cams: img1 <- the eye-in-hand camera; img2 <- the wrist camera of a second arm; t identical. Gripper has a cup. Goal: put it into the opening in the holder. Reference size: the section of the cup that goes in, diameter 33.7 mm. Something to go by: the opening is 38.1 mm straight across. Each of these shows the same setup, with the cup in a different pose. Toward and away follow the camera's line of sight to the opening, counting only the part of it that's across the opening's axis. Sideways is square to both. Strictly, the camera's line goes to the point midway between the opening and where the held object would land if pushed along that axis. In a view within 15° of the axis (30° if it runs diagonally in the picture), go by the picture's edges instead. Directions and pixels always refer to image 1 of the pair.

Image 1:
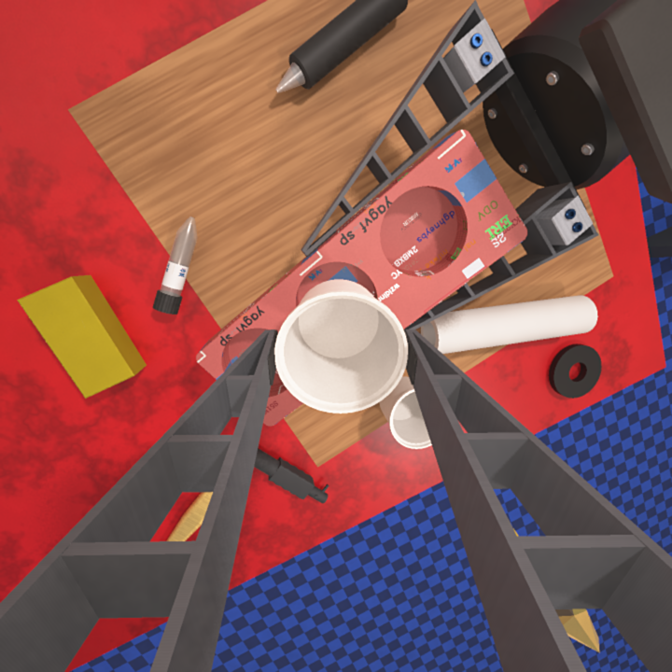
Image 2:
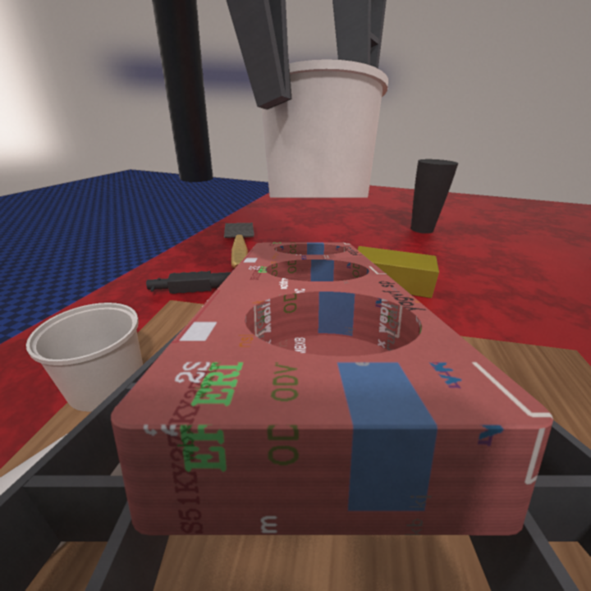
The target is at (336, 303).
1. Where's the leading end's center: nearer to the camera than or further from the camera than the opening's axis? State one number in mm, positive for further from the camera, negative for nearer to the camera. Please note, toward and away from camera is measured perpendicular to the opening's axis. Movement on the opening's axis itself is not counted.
0
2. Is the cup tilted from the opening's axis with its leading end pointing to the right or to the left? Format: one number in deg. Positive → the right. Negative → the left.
0
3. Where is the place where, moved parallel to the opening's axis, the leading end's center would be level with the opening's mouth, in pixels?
(336, 303)

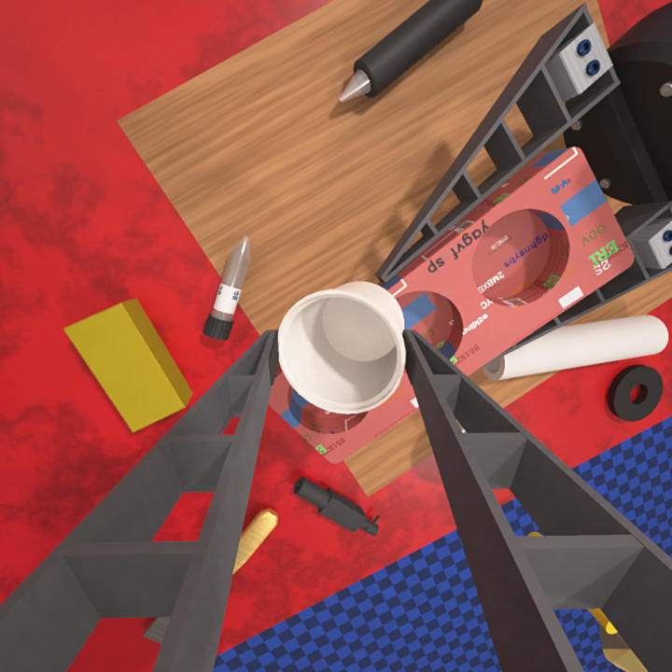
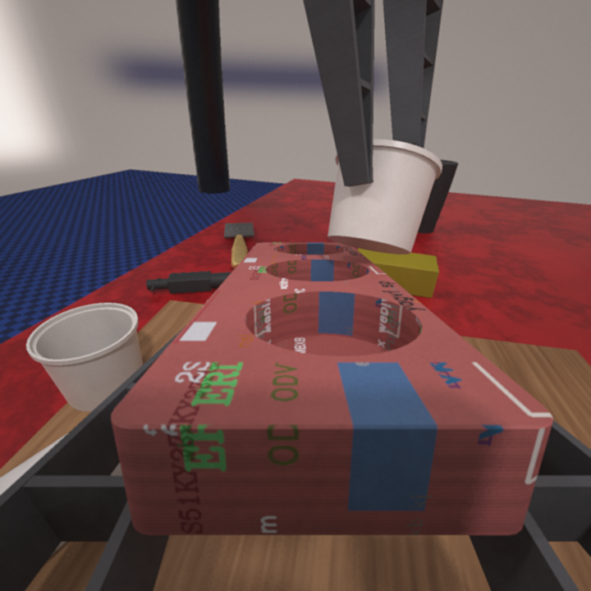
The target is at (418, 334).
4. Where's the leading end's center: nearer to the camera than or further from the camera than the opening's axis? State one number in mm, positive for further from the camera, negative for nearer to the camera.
-18
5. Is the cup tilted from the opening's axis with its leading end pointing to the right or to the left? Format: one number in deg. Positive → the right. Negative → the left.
15
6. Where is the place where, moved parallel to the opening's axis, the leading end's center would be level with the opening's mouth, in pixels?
(359, 318)

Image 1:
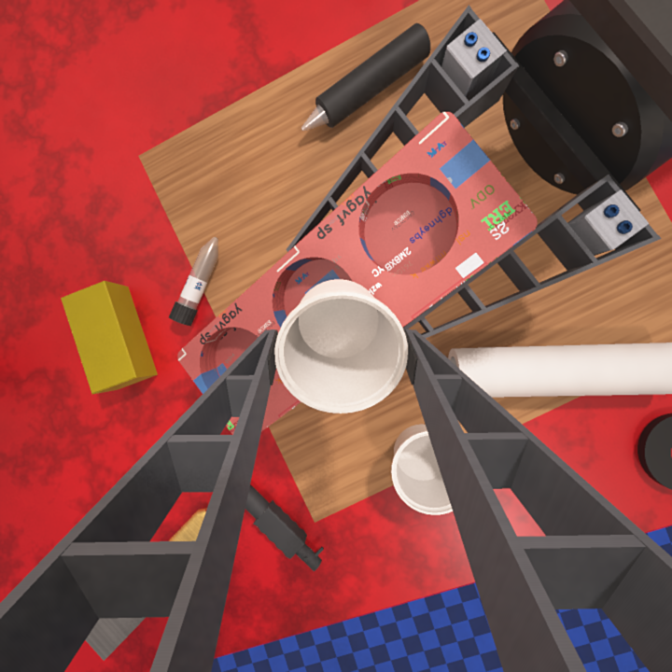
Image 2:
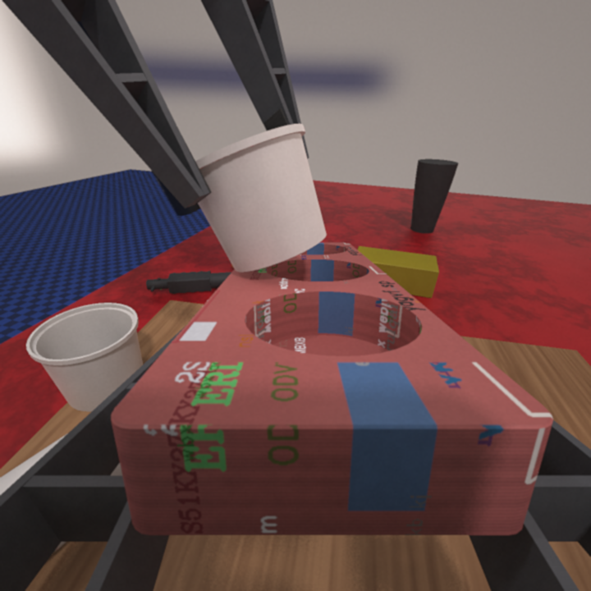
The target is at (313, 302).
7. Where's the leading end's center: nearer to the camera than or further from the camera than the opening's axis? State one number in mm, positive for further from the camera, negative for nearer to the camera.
-11
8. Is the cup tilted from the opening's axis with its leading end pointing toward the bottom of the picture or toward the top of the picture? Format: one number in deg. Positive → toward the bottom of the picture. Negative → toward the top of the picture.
-17
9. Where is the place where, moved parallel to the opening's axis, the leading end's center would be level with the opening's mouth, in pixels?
(342, 319)

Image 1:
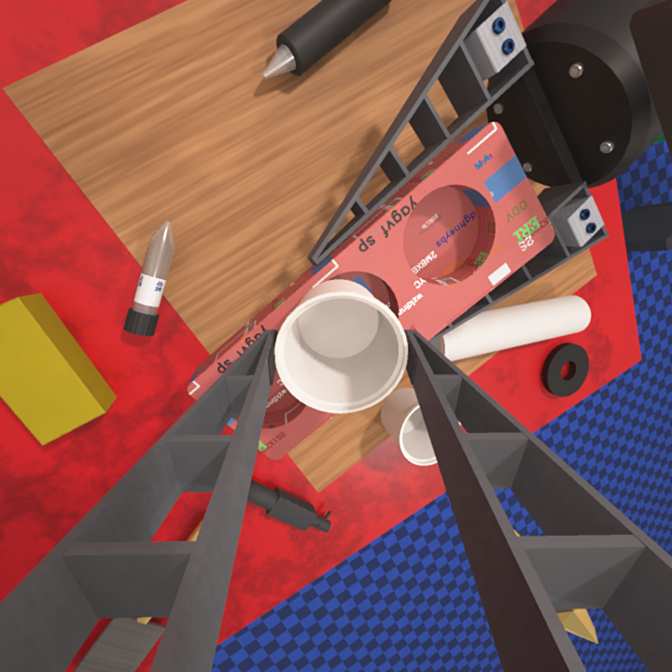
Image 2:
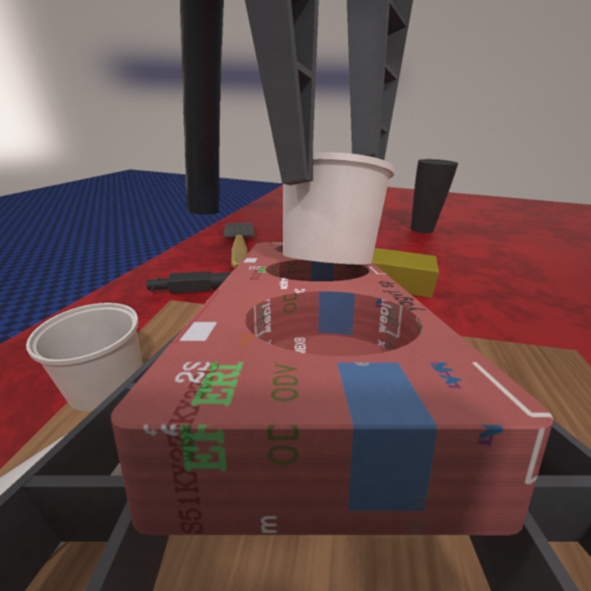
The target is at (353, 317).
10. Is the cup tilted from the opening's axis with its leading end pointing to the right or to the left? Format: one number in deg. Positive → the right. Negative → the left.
7
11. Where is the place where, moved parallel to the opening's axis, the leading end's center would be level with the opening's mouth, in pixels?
(337, 318)

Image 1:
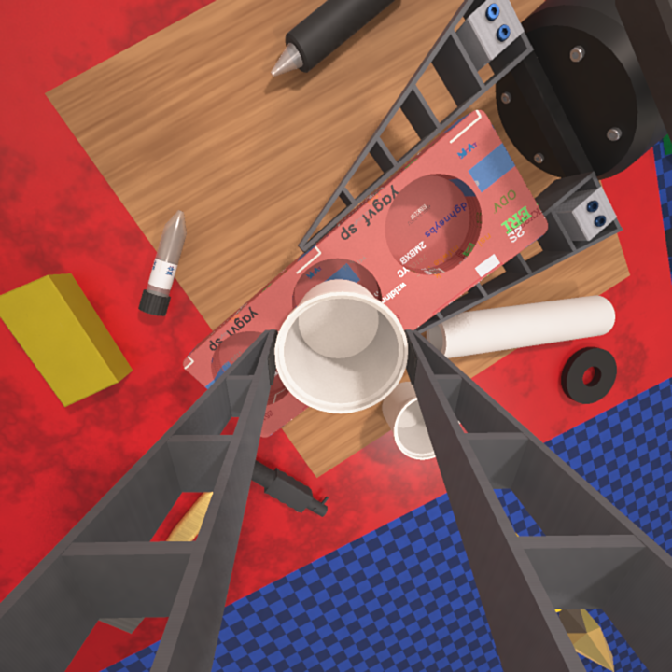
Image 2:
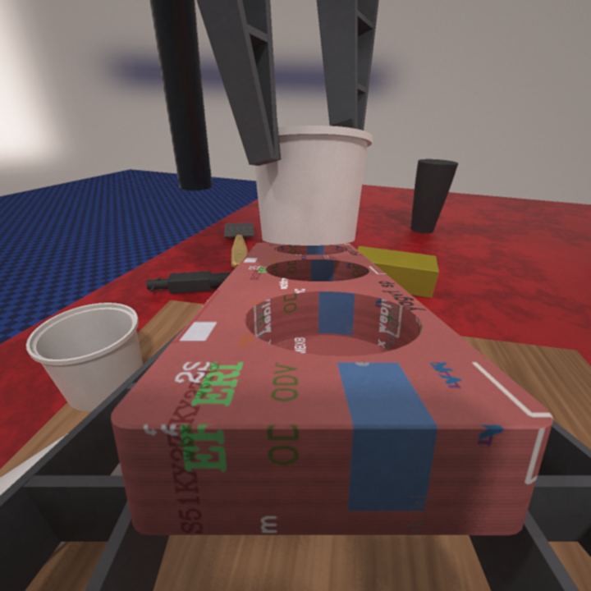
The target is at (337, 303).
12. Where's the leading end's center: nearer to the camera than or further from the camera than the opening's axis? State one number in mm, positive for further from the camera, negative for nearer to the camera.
4
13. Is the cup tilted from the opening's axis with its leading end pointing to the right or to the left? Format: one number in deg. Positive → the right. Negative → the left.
0
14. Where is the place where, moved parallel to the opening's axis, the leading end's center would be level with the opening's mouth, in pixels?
(337, 312)
